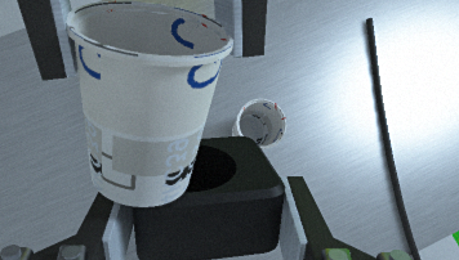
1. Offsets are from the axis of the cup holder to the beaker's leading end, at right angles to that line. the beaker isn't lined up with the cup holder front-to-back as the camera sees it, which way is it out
forward, toward the camera
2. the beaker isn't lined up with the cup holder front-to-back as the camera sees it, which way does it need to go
back, away from the camera
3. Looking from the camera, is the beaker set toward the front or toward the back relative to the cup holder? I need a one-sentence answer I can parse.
It is set toward the front.
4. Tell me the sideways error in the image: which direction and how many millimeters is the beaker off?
Left, 15 mm
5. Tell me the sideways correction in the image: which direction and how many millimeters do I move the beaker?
Right, 15 mm
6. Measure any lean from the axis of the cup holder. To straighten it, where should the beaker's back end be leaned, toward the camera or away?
It should be leaned away from the camera.
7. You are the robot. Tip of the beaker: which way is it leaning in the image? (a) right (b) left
b
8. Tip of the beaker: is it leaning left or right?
Left.
